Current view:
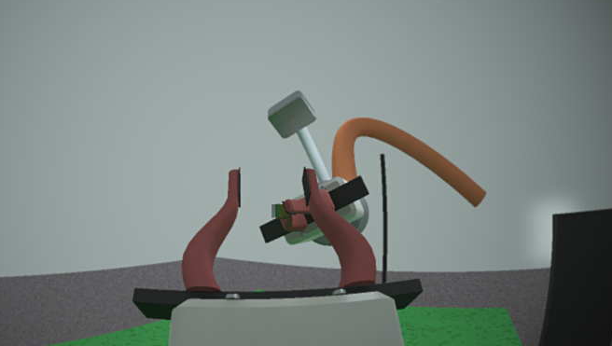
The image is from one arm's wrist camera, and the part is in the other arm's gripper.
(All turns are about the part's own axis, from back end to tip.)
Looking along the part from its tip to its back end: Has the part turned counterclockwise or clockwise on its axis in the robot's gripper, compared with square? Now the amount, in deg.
clockwise, 24 degrees
